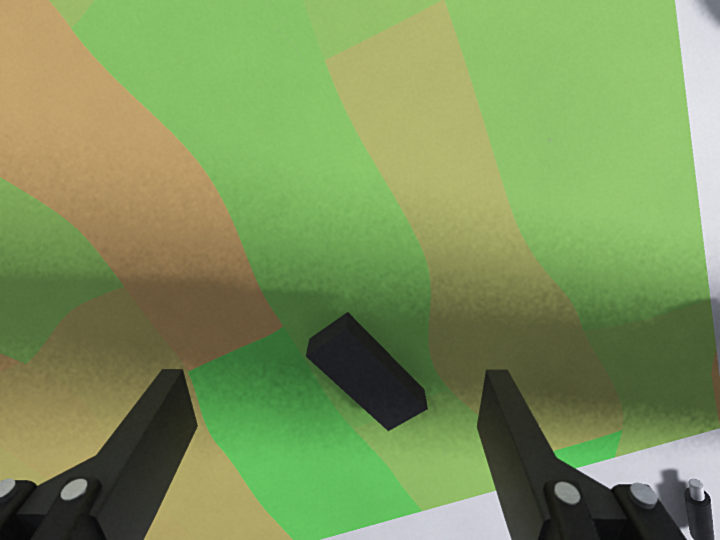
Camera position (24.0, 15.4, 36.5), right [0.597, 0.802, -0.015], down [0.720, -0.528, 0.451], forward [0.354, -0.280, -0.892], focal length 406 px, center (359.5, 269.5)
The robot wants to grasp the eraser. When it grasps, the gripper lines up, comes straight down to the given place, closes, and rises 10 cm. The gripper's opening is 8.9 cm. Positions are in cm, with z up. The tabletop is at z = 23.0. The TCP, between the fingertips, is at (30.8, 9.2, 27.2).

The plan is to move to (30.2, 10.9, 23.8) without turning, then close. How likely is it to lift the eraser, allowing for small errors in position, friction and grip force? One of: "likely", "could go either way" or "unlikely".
unlikely

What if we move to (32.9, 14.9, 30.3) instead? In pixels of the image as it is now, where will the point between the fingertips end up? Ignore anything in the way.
(591, 448)

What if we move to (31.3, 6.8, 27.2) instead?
(286, 439)

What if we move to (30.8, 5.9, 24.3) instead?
(274, 381)
